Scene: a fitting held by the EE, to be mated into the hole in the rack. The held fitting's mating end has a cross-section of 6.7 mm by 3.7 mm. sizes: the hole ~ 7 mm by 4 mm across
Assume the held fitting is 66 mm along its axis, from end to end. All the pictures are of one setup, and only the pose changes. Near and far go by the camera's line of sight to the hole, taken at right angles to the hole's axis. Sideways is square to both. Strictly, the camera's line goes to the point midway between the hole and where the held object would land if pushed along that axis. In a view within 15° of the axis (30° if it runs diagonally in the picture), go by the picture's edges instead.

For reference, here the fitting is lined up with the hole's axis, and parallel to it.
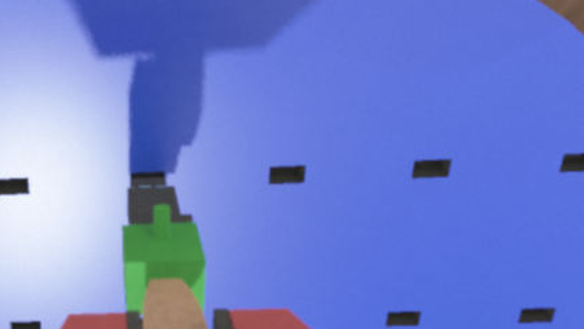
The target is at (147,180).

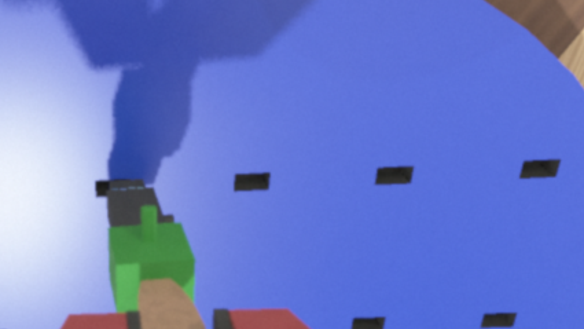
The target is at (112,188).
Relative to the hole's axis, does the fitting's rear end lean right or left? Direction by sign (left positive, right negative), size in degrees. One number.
-3
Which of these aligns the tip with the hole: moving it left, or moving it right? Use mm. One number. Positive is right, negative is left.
-2.6
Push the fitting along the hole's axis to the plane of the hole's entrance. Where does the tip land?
(125,187)

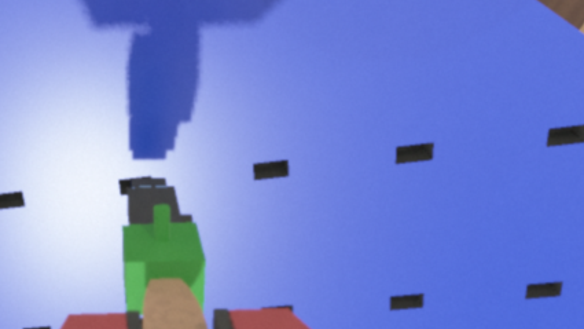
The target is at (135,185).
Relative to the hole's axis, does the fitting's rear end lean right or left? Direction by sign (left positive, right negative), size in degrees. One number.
-2
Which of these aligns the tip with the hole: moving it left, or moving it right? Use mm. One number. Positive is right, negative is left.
-2.5
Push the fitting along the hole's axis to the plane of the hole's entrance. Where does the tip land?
(146,169)

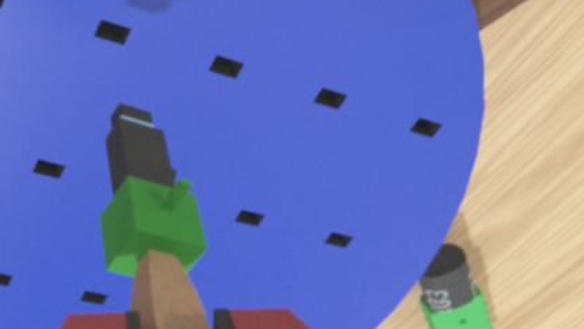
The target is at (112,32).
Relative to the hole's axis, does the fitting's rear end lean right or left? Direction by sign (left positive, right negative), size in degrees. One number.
7
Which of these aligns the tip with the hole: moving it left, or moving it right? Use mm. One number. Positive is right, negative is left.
2.6
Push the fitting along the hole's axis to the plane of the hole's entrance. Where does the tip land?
(107,52)

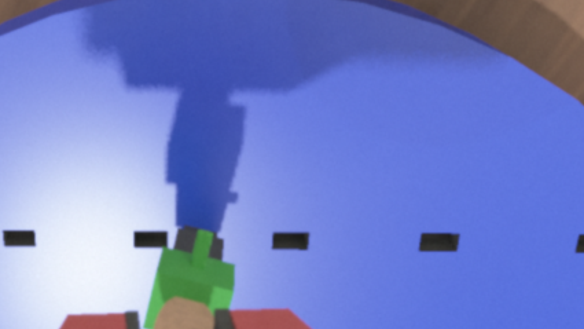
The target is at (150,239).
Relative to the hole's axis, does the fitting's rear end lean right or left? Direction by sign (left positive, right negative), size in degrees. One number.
5
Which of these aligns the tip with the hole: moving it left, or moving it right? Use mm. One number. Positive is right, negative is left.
-9.5
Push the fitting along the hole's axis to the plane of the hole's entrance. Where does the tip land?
(199,235)

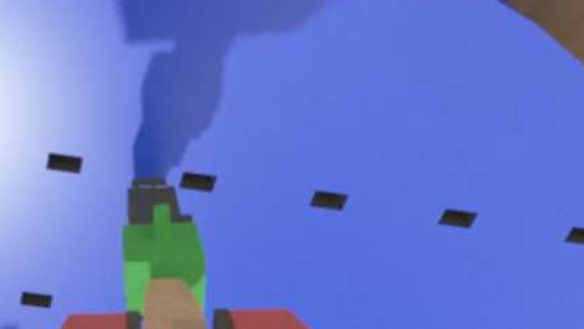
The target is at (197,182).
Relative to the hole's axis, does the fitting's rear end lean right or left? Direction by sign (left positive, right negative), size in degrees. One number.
0
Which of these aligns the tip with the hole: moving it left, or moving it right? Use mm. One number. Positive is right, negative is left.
9.6
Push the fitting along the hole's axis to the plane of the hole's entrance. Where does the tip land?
(146,177)

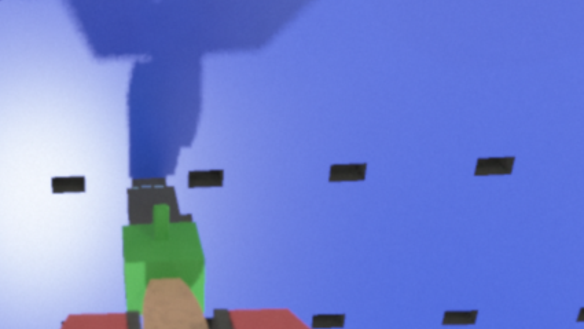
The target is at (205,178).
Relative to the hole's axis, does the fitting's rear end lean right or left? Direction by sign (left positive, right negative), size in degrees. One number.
0
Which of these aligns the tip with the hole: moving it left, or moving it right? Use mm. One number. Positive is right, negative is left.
11.1
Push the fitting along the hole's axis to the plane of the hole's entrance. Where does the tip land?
(147,181)

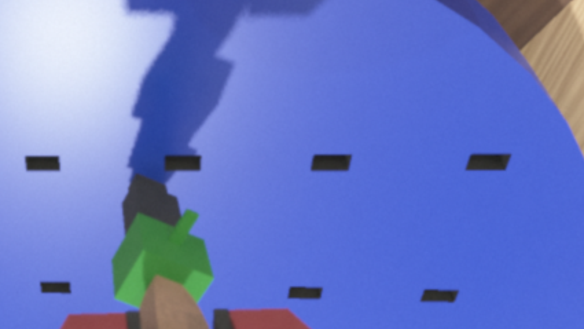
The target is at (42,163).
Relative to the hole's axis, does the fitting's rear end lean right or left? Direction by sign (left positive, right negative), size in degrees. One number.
-3
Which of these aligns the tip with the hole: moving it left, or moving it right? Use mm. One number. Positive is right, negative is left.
-20.7
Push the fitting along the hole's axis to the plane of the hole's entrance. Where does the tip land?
(146,184)
